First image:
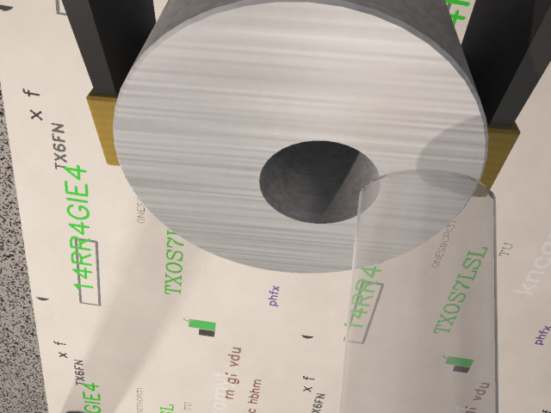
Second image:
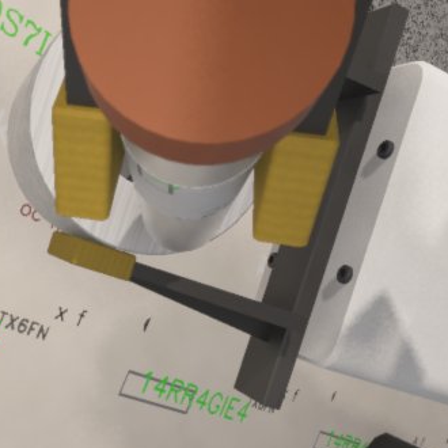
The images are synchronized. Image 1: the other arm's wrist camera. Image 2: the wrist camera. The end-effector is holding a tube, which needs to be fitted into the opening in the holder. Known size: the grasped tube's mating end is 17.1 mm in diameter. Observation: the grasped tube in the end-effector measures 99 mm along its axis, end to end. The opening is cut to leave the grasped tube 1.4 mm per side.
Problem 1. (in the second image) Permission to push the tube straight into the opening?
Not yet. Tilt the tube's tail end 12° down in the image and 18° away from the camera, pivoting on its tip. Move the tube 16.2 mm up in the image and 3.2 mm toward the camera. Then push it straight in.
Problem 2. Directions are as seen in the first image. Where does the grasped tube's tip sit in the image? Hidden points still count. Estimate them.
(424, 194)
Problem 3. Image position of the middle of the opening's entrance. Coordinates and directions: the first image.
(318, 186)
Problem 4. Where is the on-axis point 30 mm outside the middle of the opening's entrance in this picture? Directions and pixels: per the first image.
(312, 368)
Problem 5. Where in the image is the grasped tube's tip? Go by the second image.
(182, 212)
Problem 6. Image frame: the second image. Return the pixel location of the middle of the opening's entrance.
(148, 141)
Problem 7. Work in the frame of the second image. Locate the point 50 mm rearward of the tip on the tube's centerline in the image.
(189, 159)
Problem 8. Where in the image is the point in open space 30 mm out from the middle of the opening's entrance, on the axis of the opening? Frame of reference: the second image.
(196, 127)
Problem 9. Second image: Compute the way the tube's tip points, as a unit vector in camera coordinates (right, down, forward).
[0.05, 0.07, 1.00]
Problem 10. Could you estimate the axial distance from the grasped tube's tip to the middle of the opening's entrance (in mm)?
8.9 mm
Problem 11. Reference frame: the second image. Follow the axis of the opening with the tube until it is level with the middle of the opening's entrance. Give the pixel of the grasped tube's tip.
(168, 212)
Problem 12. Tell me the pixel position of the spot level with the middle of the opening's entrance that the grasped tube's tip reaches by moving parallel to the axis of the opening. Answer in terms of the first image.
(416, 149)
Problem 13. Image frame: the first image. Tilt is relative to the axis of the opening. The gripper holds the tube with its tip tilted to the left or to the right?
The tip is tilted to the right.
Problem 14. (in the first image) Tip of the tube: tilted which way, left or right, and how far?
8° to the right
